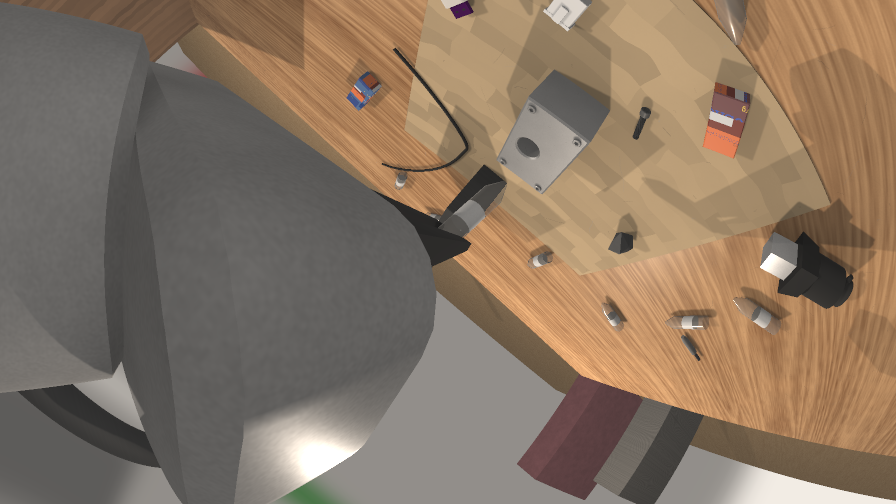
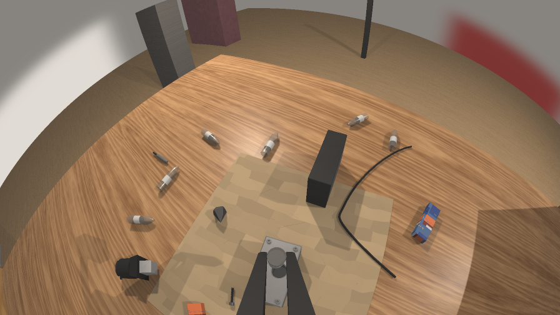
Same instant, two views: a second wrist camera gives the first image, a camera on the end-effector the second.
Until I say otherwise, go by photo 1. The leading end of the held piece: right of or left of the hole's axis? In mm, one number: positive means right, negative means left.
2.6

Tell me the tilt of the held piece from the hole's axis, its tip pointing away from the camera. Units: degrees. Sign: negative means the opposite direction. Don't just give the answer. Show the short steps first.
If it were straight, the held piece would be seen about 59° from end-on
It's seen about 56° from end-on
Its rear end leans 59 - 56 = 3° towards the camera, so its tip points away from the camera
Answer: 3

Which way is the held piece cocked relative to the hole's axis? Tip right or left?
Right

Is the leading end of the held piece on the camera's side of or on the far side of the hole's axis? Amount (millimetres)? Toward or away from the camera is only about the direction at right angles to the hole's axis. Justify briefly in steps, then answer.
Tip at (504, 183), hole at (527, 148)
Gap along the axis ≈ 29.2 mm
Pushed straight in, it lands at (528, 153)
Its miss has a component of 2.9 px away from the camera
Scale that way ≈ 0.95 px/mm
Offset = 2.9 / 0.95 = 3.1 mm
Answer: 3.1 mm to the far side

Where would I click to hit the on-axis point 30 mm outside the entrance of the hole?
(502, 179)

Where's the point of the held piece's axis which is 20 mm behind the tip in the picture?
(483, 202)

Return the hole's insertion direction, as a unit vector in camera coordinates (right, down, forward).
[0.60, -0.75, 0.27]

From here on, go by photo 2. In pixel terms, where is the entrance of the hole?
(279, 270)

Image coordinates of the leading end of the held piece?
(275, 262)

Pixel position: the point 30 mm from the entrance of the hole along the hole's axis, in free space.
(276, 266)

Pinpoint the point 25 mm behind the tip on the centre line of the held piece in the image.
(276, 260)

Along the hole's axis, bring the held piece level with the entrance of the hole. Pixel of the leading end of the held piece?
(277, 267)
